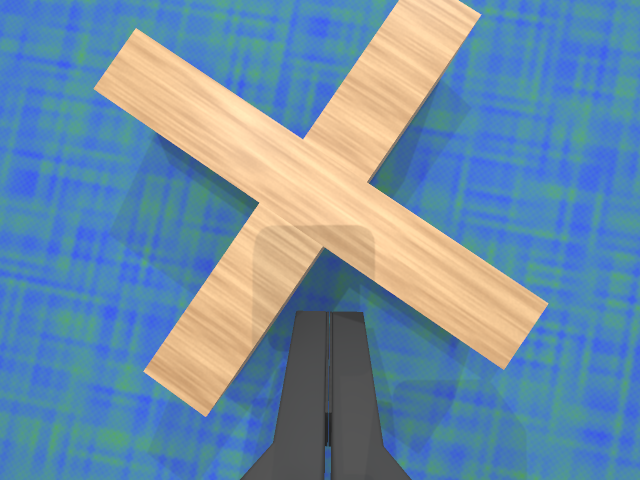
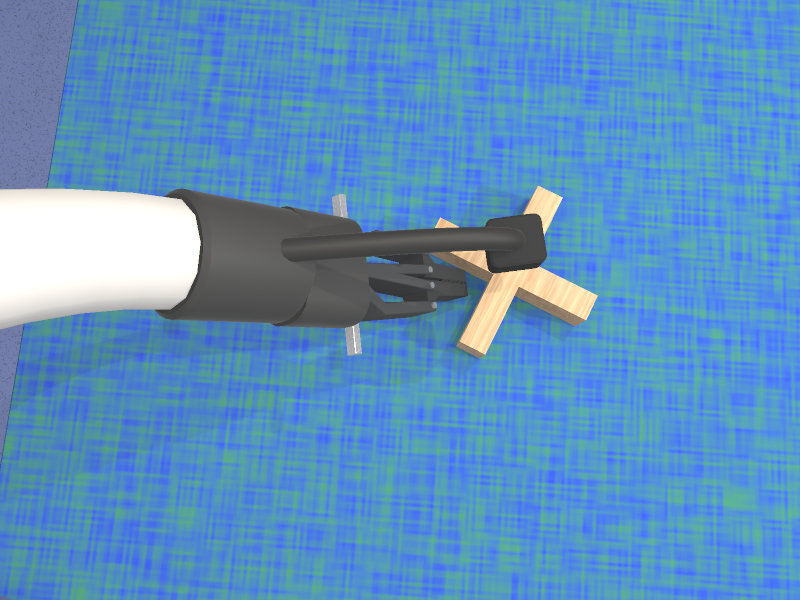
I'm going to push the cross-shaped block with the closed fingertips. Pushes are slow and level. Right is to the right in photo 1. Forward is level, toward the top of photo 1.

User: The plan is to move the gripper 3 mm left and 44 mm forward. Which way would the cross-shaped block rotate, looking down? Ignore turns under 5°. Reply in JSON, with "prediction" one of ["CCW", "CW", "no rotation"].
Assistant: {"prediction": "no rotation"}

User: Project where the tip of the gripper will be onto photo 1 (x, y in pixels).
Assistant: [319, 202]

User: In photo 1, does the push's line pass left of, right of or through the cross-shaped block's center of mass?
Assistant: Through it

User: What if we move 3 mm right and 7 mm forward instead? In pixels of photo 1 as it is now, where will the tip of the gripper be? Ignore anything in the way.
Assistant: [338, 312]

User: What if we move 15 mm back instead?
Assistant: [328, 378]

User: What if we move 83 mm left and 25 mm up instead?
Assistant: [17, 354]

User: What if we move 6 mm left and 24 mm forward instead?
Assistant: [312, 262]
